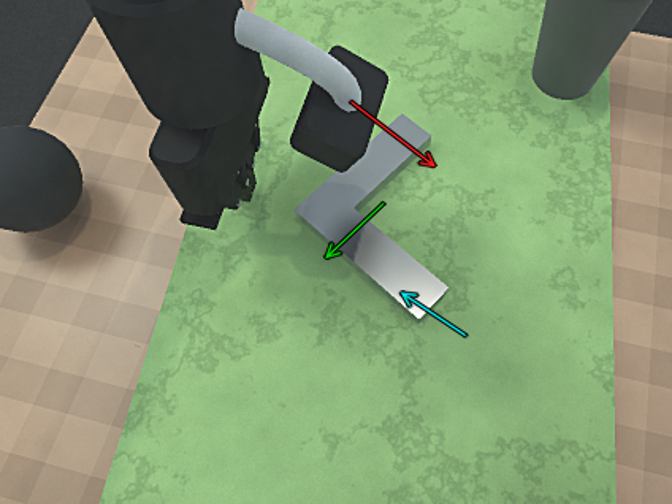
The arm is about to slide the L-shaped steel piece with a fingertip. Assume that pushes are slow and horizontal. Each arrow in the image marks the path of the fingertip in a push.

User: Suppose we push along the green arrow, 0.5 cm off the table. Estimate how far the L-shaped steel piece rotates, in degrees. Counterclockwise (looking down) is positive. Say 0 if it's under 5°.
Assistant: 0
